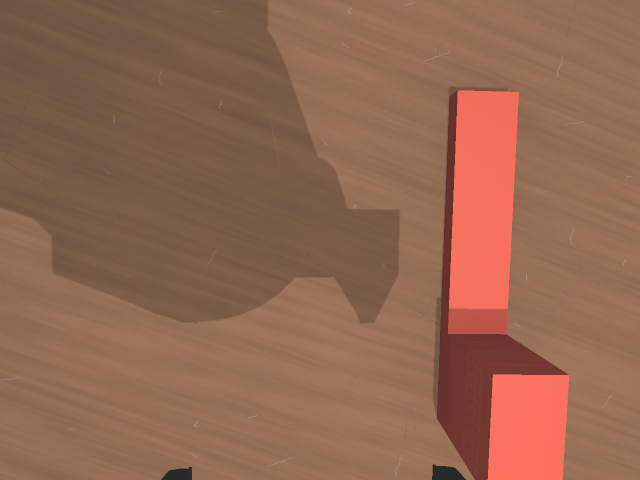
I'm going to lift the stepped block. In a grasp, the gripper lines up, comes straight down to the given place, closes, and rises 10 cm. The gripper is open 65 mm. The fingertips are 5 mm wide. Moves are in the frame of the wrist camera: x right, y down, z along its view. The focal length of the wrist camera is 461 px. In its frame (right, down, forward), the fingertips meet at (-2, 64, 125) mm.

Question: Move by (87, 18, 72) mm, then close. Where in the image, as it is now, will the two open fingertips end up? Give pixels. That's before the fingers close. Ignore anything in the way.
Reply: (444, 431) and (593, 430)

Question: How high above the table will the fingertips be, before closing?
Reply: 25 mm

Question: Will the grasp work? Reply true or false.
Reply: true

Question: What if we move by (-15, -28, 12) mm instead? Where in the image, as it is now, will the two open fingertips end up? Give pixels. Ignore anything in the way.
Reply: (151, 361) and (371, 361)
